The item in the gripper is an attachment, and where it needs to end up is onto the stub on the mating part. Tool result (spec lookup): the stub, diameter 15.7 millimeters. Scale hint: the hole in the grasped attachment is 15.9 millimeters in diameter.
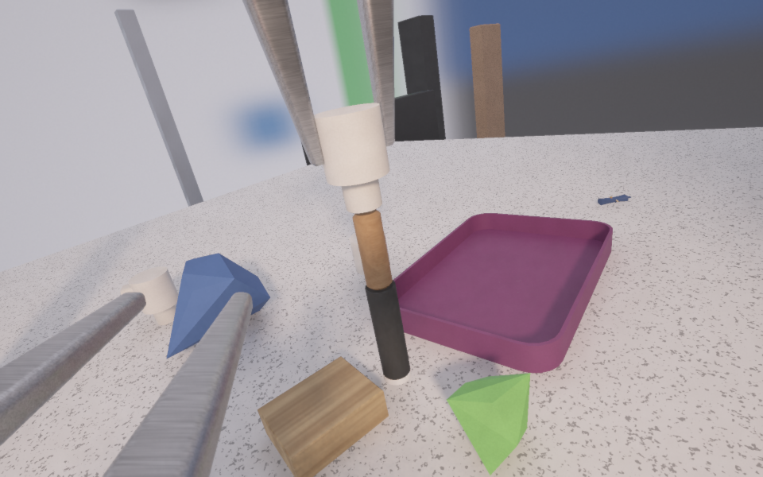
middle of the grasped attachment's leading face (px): [364, 206]
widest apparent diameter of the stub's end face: 21 px
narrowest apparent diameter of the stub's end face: 7 px
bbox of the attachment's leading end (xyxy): [346, 199, 382, 213]
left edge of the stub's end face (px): [355, 213]
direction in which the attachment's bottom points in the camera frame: [0.17, 0.89, 0.42]
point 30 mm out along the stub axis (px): [355, 157]
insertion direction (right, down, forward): [0.17, 0.91, 0.38]
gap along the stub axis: 3 mm
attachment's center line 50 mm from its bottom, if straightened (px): [345, 110]
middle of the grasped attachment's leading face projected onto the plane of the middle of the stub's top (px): [365, 211]
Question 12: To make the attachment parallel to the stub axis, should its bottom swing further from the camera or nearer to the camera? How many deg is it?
nearer, 3°
